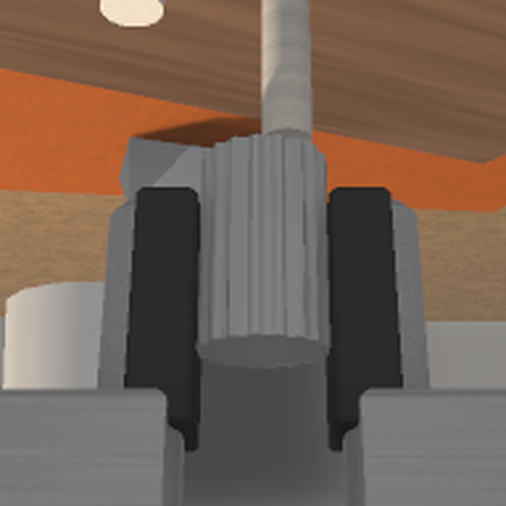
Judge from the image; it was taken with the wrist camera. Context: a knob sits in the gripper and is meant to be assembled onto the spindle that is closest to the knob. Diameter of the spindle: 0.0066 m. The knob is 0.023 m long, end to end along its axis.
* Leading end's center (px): [263, 161]
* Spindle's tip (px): [287, 140]
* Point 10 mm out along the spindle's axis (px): [288, 211]
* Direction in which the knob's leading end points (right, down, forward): [0.00, -0.89, 0.45]
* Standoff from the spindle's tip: 6 mm
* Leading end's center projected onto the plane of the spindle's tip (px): [263, 121]
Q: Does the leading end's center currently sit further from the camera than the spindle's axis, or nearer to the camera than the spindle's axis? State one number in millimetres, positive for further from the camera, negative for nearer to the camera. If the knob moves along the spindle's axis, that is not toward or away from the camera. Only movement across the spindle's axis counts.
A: -5
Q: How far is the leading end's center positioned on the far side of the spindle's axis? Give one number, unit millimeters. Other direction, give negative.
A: -5
